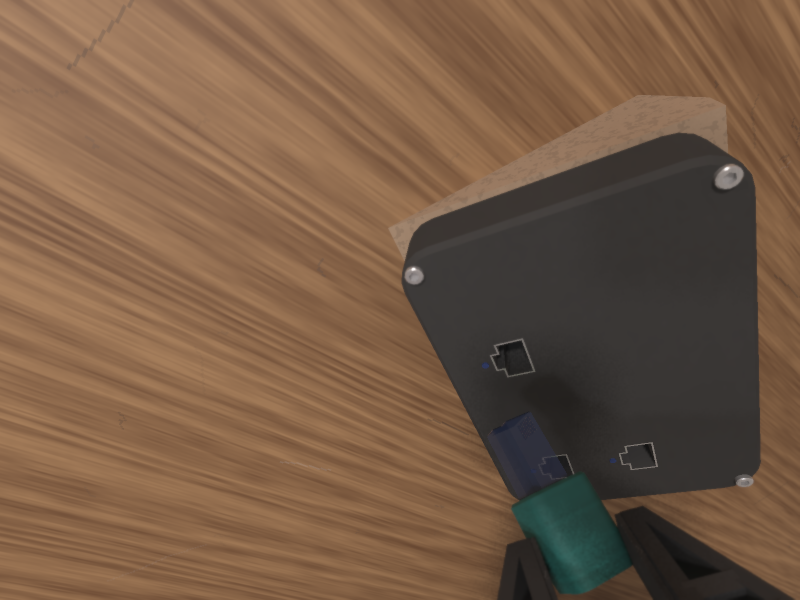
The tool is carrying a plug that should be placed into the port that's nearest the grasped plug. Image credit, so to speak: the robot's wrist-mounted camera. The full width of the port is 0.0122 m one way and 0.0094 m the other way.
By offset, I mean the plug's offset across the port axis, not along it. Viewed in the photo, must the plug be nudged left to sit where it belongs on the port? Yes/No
No

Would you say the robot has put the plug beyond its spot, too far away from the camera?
No

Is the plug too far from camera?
No

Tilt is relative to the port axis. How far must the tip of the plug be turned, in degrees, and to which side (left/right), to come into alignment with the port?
24 degrees, right

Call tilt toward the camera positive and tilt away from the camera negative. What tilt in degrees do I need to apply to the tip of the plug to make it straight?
-30°

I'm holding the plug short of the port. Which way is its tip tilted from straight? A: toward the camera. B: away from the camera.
A
